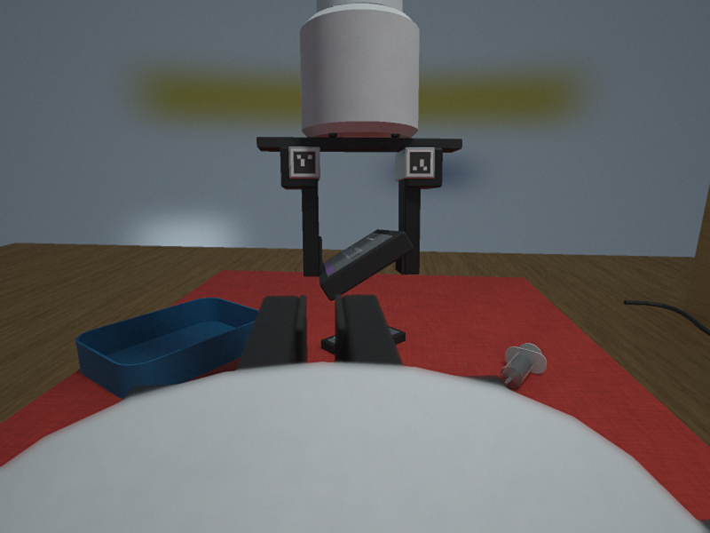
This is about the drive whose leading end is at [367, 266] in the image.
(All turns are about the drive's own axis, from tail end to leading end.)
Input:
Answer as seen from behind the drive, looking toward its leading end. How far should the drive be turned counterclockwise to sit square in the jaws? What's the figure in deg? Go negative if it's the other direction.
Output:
+31
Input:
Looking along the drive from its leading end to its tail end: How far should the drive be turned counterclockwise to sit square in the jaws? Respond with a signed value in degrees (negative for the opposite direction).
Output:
-31
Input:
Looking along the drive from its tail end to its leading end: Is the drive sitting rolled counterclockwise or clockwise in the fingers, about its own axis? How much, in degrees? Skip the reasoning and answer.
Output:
31 degrees clockwise
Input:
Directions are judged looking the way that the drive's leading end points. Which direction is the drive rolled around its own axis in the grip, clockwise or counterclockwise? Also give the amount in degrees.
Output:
31 degrees clockwise
